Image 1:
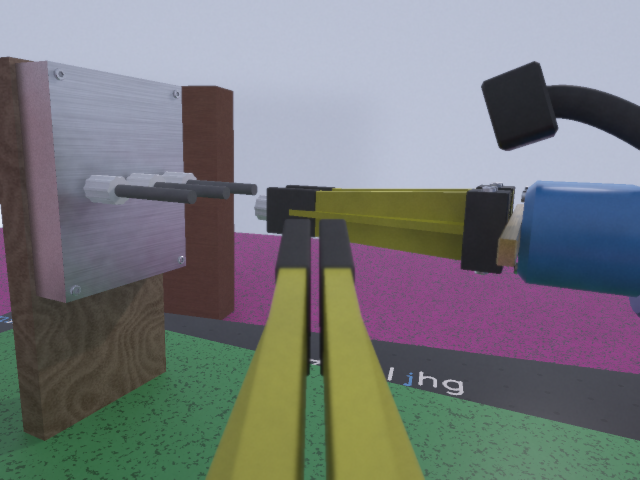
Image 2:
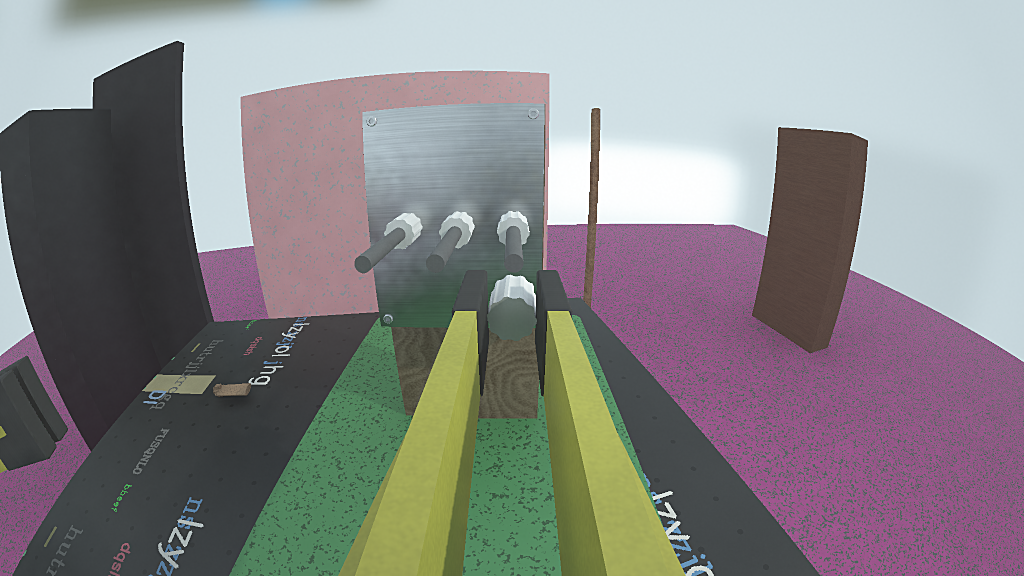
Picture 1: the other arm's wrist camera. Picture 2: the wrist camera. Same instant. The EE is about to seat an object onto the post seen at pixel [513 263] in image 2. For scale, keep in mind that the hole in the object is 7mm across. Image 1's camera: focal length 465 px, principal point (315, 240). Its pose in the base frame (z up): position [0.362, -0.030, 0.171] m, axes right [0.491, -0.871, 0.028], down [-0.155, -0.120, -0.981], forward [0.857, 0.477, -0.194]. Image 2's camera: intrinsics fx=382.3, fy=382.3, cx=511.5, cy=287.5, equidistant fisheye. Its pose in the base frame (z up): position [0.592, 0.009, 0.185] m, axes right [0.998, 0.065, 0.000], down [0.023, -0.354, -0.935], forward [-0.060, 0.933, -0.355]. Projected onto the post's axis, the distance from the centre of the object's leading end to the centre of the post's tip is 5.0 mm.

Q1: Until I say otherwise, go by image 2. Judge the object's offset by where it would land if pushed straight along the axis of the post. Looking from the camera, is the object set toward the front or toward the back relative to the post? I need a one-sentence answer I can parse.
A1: It is set toward the back.
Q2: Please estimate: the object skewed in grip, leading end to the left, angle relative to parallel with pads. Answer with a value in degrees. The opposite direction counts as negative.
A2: -2.3
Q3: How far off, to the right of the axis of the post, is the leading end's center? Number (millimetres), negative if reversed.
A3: 0
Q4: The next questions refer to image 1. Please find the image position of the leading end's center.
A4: (261, 207)
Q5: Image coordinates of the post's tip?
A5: (254, 189)
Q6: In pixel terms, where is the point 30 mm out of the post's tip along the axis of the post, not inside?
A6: (299, 193)
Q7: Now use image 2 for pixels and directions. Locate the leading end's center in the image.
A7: (513, 295)
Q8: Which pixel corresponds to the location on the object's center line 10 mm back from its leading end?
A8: (512, 308)
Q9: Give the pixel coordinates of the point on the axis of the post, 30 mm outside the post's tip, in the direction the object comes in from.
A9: (514, 295)
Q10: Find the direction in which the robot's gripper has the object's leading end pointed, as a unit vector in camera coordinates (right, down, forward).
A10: [0.04, -0.39, 0.92]
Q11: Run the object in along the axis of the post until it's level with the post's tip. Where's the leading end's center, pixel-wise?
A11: (513, 290)
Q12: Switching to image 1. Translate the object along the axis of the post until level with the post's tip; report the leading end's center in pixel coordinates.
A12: (254, 206)
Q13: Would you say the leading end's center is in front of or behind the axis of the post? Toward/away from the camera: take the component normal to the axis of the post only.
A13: behind
